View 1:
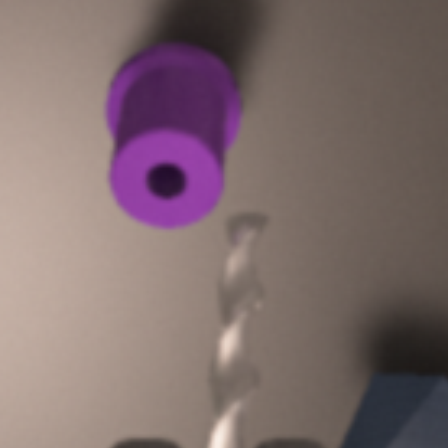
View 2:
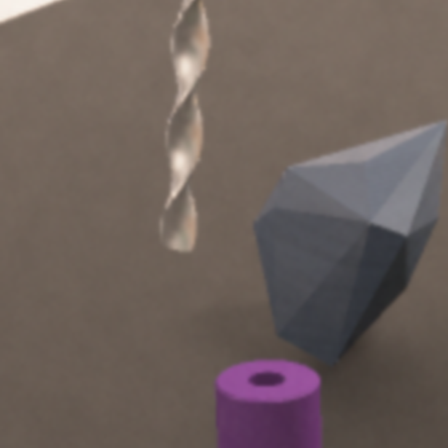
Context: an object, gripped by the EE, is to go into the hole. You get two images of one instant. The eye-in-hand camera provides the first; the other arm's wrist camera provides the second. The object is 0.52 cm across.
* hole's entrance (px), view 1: (166, 181)
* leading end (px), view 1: (247, 220)
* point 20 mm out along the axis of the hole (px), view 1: (156, 270)
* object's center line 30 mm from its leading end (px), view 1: (231, 414)
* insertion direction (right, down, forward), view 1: [0.02, -0.46, 0.89]
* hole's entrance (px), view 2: (266, 379)
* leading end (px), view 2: (176, 246)
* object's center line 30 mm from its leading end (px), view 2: (190, 32)
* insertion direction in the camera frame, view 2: [0.09, 0.93, 0.36]
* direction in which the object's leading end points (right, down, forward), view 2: [-0.03, 0.95, 0.32]
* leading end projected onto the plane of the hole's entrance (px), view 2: (183, 374)
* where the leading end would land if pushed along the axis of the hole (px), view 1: (248, 137)
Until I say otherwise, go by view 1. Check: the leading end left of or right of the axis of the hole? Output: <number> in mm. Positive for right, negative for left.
9.9
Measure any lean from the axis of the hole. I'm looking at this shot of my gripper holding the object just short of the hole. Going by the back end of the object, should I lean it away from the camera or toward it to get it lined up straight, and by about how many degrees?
Toward the camera, 6°
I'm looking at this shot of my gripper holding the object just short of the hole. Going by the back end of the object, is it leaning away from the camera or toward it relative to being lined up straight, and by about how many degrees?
Away from the camera, 6°
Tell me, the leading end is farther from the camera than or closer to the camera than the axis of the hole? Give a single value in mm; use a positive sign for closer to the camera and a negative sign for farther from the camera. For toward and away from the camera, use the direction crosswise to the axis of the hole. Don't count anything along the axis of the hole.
6.9
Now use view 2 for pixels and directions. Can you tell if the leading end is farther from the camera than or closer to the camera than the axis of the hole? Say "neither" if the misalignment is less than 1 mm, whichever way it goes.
farther
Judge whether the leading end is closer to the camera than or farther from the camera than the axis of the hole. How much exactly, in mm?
farther, 3.0 mm
